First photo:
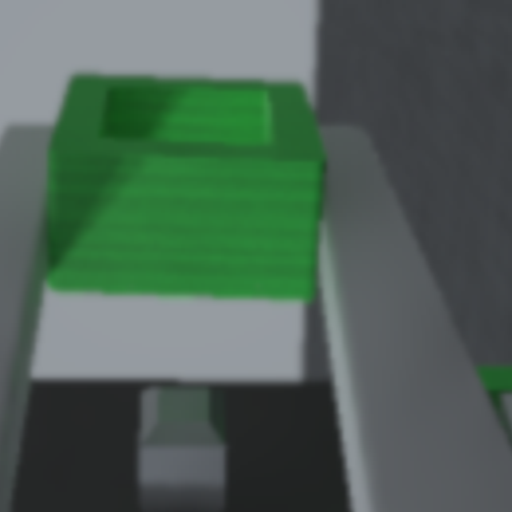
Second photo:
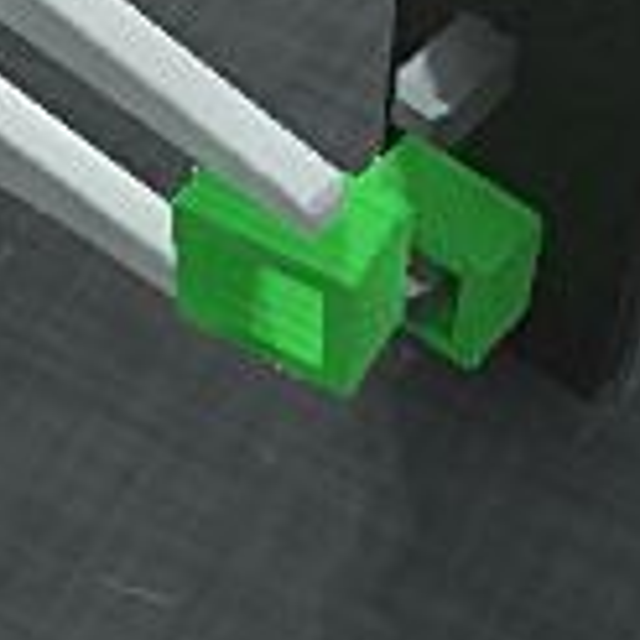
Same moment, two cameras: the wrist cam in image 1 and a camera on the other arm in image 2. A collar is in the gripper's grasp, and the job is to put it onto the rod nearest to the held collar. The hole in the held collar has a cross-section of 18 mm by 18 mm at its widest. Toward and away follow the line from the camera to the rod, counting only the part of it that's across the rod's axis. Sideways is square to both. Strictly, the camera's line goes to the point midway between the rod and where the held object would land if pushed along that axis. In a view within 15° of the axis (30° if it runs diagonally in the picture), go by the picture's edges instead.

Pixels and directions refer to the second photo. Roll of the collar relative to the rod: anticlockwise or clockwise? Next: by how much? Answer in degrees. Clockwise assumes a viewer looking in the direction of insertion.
0 degrees

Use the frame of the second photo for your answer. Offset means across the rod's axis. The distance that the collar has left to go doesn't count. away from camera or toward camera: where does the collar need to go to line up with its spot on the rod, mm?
away from camera, 0.8 mm

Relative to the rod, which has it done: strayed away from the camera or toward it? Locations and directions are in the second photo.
toward

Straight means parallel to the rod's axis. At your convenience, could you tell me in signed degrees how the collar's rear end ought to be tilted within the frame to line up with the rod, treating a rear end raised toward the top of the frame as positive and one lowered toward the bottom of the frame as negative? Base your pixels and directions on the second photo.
+10°

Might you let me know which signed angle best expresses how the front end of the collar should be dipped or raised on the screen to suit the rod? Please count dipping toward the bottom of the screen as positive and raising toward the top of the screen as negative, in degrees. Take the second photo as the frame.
+10°

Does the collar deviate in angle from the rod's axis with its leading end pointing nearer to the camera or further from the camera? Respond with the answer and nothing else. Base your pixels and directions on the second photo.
Further

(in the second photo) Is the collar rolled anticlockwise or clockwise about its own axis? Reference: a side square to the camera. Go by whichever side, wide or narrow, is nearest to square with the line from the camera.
Anticlockwise
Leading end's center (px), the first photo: (182, 243)
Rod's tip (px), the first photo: (183, 404)
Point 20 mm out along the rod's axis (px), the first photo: (184, 267)
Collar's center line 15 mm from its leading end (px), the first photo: (187, 115)
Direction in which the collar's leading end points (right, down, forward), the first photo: [-0.03, 0.94, 0.35]
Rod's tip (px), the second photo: (413, 122)
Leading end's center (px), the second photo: (319, 221)
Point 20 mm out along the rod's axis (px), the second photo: (323, 207)
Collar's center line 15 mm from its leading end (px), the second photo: (263, 302)
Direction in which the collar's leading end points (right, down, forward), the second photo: [0.48, -0.73, 0.48]
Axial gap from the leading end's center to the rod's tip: 22.4 mm
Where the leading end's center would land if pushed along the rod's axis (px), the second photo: (420, 125)
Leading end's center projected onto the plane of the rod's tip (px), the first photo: (180, 398)

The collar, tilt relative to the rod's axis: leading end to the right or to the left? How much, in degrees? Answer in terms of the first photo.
Left, 2 degrees

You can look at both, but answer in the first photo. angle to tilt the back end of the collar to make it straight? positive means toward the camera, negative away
+10°

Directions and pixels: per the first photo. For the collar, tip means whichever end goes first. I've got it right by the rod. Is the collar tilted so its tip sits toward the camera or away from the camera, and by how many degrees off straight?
Tip toward the camera, 10°
